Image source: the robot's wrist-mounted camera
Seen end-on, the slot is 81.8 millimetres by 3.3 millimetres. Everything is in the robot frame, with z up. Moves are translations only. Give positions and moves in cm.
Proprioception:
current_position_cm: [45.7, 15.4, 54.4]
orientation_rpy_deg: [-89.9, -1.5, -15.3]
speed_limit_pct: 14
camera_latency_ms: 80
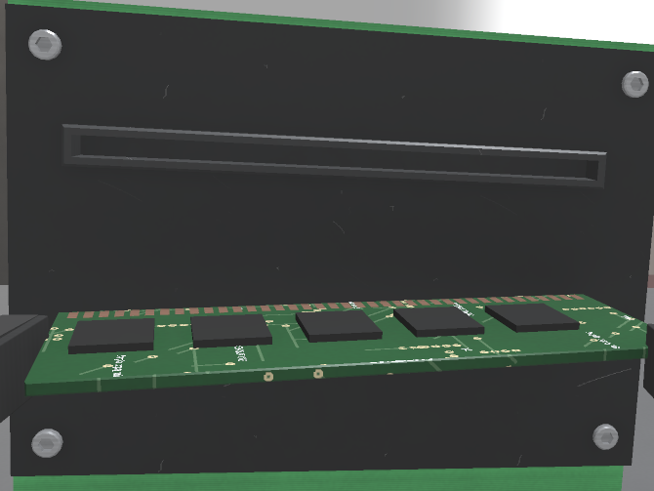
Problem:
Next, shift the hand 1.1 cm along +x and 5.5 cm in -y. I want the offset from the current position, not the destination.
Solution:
[1.1, -5.5, 0.0]
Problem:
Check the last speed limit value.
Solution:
14%
